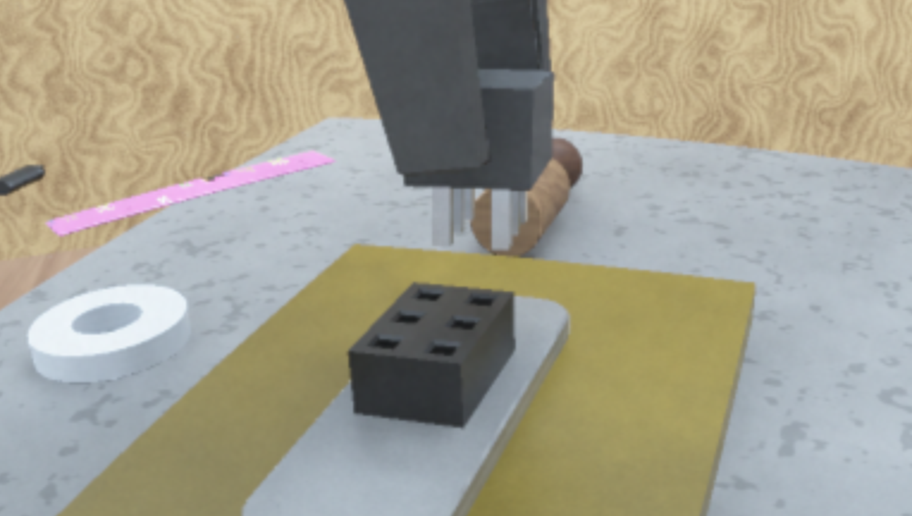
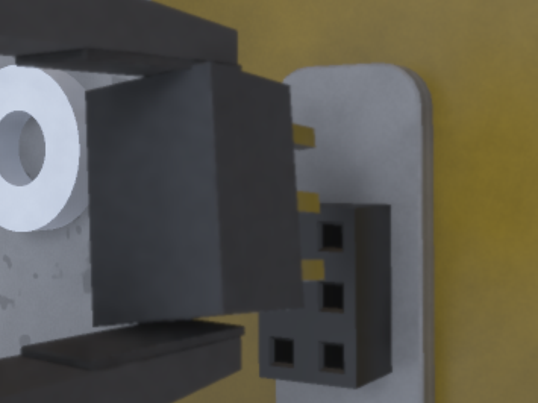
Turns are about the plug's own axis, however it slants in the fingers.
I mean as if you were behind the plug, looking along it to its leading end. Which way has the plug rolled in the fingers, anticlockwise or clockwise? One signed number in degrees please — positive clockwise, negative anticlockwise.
-8

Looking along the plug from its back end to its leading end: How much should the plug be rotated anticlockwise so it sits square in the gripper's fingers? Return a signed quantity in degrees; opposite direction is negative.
-8
